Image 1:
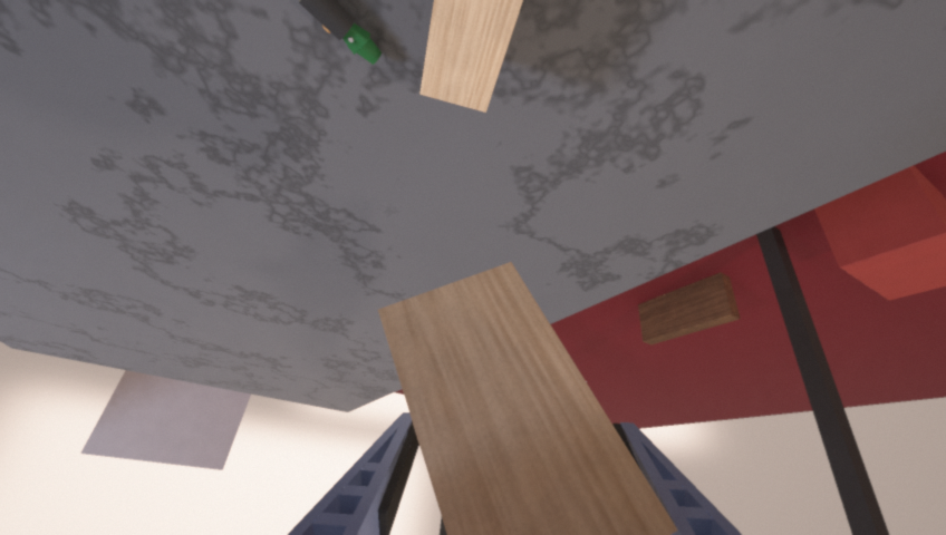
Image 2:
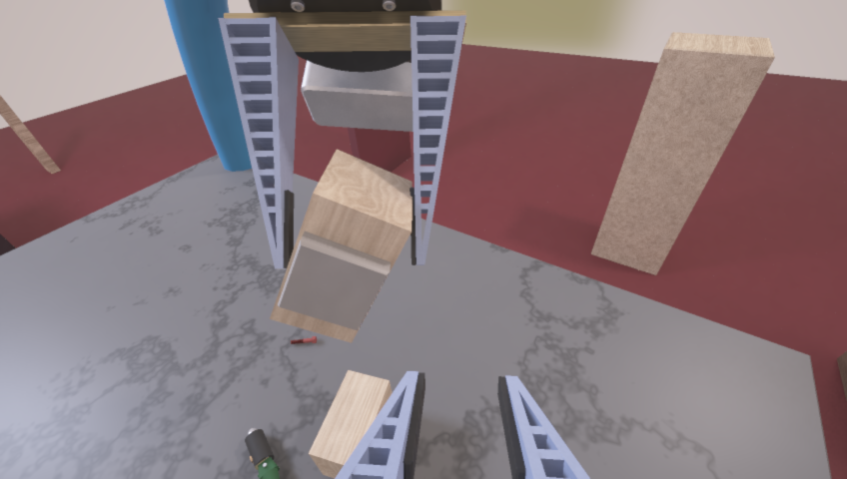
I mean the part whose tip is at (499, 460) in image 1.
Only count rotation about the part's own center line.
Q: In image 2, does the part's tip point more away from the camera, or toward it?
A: toward
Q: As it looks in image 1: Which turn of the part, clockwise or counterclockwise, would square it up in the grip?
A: clockwise
